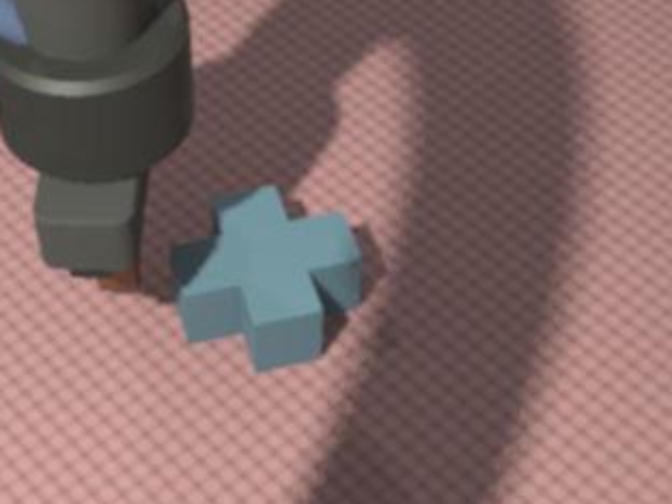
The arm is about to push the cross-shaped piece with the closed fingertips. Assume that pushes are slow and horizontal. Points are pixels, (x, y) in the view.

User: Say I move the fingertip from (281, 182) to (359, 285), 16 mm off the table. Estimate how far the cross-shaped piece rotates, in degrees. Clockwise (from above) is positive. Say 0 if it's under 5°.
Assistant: 51

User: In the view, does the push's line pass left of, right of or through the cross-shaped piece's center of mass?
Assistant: Right of it
